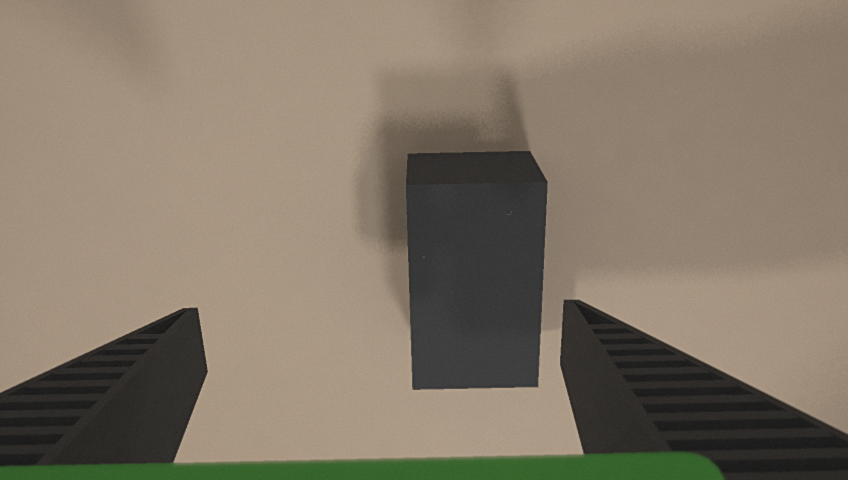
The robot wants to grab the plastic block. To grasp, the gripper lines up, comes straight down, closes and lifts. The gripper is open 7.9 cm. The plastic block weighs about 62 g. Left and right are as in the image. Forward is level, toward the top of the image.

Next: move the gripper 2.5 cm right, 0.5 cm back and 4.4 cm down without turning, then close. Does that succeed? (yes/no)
yes

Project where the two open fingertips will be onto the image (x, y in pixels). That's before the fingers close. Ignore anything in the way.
(339, 277) and (621, 271)

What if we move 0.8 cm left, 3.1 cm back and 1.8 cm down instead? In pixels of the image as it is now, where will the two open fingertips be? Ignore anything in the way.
(206, 409) and (510, 402)
